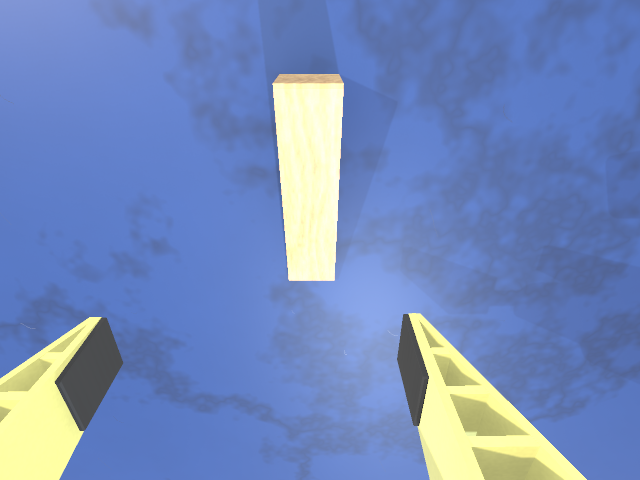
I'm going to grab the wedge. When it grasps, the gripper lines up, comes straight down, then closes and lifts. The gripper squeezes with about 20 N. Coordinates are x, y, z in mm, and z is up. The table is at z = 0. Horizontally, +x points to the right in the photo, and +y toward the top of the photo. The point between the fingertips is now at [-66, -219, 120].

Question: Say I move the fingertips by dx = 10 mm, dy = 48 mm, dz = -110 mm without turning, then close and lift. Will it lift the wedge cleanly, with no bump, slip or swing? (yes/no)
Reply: yes

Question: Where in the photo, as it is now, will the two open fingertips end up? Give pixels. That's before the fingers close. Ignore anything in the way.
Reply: [224, 80] and [385, 79]

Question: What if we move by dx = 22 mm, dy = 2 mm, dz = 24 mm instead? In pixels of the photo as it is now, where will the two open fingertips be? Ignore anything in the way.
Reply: [171, 421] and [538, 416]

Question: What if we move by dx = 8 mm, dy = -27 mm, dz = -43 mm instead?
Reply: [204, 311] and [390, 309]

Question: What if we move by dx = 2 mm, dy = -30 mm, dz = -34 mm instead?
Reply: [185, 334] and [379, 332]
